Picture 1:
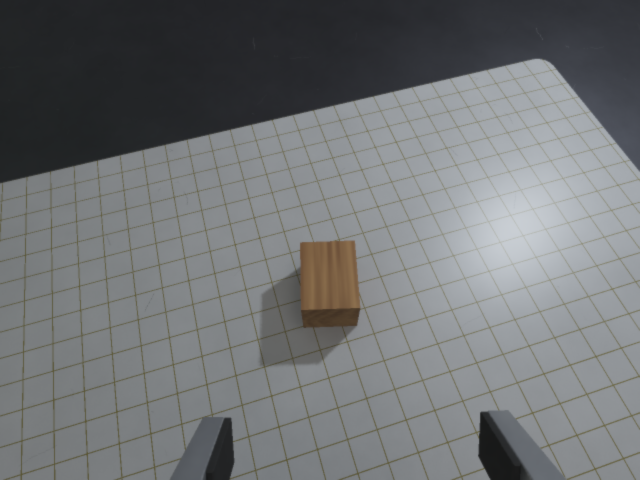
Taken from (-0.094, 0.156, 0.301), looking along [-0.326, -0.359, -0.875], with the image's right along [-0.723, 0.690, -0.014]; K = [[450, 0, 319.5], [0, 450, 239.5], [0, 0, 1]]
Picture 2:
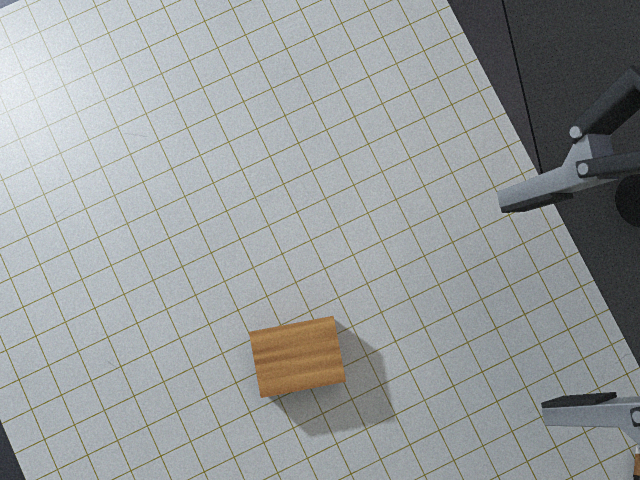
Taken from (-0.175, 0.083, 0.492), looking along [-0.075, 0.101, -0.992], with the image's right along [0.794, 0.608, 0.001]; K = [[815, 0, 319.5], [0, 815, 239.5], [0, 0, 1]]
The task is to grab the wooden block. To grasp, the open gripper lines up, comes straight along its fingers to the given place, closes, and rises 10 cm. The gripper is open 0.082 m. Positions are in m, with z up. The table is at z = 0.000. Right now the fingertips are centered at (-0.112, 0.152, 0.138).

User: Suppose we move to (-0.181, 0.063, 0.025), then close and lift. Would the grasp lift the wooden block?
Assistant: Yes.
